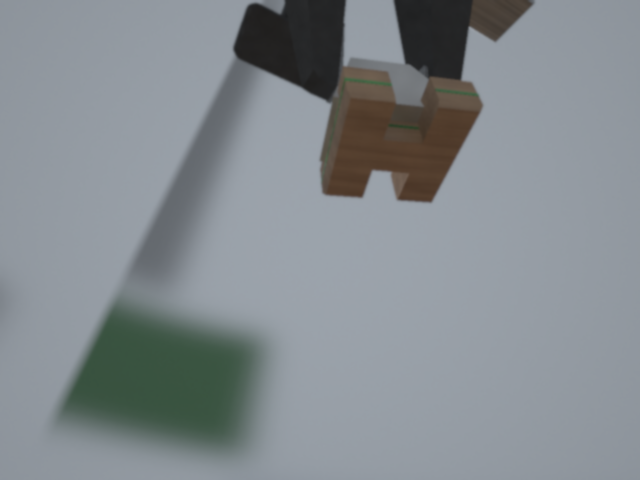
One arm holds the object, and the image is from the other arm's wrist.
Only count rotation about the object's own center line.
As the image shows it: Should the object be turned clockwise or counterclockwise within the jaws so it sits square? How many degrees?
18° clockwise
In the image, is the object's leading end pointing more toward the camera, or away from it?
Toward
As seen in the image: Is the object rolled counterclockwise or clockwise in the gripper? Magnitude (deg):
18° counterclockwise
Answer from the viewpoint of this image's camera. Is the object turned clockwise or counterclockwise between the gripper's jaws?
Counterclockwise
